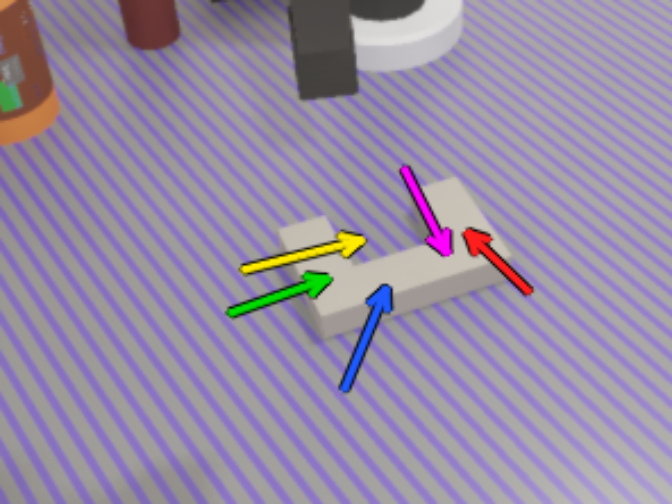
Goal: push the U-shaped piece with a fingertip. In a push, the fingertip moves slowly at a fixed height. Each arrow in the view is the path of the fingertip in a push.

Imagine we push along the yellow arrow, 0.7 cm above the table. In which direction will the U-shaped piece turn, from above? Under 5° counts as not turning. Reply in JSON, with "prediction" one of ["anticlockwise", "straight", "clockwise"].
{"prediction": "clockwise"}
